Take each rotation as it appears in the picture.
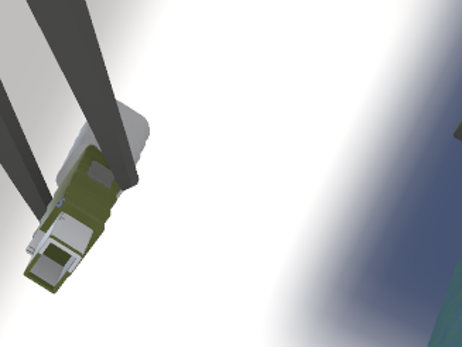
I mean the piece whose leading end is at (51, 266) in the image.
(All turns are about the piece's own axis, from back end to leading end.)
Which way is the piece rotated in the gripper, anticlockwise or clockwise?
anticlockwise
